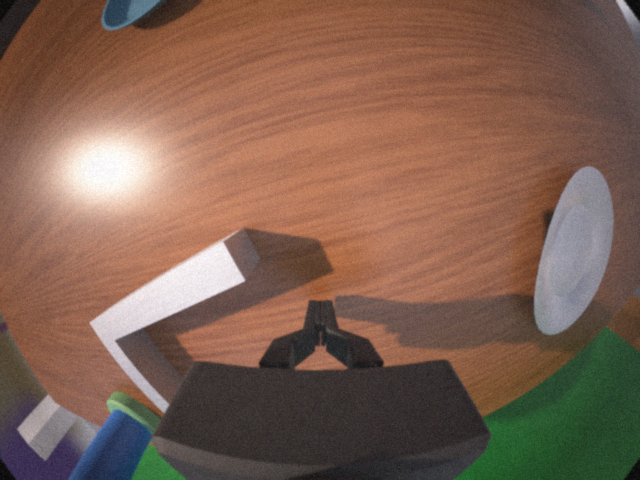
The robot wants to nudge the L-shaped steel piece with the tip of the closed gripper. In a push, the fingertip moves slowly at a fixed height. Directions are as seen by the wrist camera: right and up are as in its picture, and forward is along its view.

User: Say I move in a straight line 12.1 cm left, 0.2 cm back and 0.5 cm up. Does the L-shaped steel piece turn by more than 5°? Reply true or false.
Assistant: true
